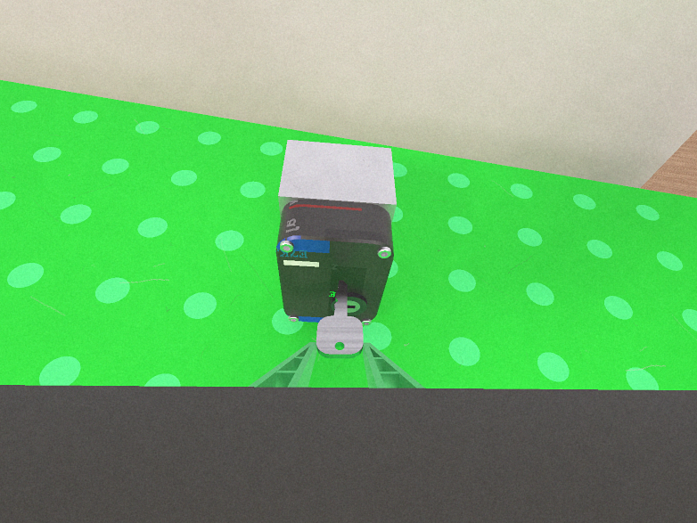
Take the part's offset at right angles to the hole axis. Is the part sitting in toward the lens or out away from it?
in
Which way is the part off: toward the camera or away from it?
Toward the camera, 27 mm.
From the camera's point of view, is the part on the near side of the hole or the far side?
The near side.
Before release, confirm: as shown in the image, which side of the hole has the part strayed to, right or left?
Left
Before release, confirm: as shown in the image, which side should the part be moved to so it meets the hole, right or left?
Right
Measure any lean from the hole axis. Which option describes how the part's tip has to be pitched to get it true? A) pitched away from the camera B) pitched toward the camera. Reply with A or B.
B
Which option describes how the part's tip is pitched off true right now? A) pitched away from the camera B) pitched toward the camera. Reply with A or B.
A
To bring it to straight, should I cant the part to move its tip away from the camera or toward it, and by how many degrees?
Tip toward the camera, 7°
